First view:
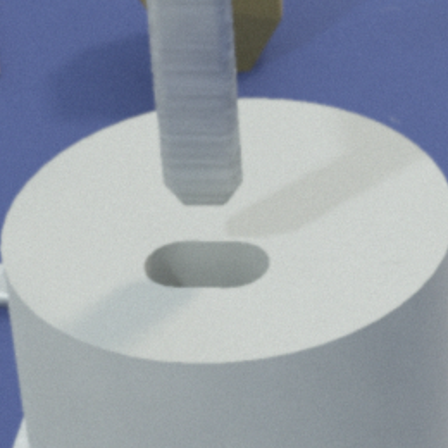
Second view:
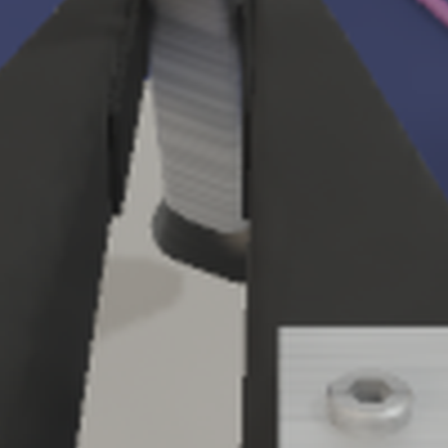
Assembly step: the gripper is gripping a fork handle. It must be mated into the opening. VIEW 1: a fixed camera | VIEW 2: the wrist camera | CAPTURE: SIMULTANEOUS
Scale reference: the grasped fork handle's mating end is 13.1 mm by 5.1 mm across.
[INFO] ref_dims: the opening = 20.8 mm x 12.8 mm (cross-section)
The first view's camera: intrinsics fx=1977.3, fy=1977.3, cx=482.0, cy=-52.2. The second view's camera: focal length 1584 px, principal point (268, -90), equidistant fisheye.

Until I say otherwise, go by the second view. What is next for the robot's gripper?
It's lined up and straight, so push it straight in.
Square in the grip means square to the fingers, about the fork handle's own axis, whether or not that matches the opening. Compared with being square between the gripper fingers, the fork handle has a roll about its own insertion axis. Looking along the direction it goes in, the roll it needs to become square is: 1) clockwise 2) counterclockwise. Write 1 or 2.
2
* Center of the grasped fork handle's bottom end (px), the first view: (204, 200)
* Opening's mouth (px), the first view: (207, 264)
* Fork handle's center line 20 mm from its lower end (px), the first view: (196, 96)
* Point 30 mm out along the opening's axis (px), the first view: (194, 109)
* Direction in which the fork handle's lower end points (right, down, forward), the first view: [0.00, 0.89, 0.46]
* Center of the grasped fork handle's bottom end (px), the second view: (210, 217)
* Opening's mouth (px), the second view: (219, 234)
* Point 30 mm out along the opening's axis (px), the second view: (213, 134)
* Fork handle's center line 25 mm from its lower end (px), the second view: (204, 130)
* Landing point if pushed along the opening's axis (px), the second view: (212, 249)
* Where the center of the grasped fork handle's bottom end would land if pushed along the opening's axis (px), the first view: (209, 254)
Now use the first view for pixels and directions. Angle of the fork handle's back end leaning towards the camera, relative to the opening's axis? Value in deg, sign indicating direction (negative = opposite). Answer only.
0
